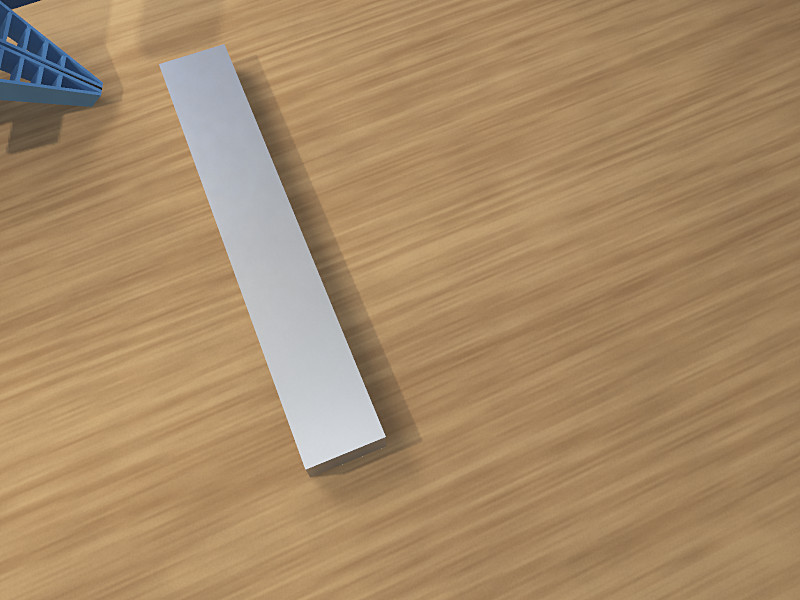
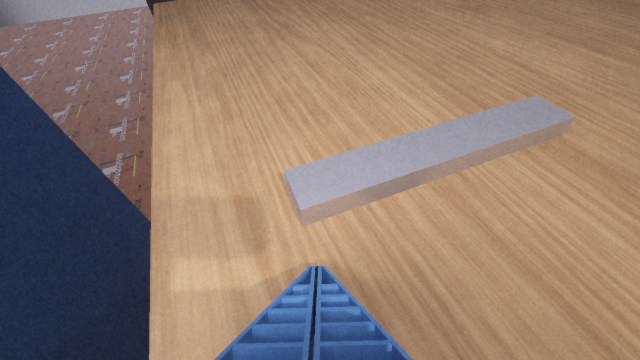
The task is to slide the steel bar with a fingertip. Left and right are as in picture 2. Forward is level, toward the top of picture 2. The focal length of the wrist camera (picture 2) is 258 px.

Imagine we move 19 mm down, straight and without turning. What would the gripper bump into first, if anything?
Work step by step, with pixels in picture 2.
Path of the gripper's tip: [317, 276] to [318, 289]
Height above the table: 6 mm to -13 mm
After 3 mm, a finger hits the table at [319, 289].
Answer: The table

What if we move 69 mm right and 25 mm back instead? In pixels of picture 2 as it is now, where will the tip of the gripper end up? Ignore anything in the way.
[470, 331]

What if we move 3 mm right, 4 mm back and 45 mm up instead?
[320, 240]
